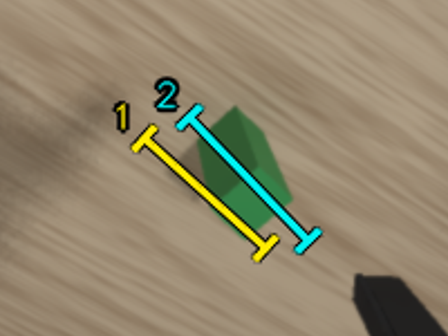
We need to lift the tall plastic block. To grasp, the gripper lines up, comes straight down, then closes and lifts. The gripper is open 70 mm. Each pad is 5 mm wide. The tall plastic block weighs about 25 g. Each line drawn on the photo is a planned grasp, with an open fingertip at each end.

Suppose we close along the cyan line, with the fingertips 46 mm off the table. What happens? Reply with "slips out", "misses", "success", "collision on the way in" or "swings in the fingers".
success
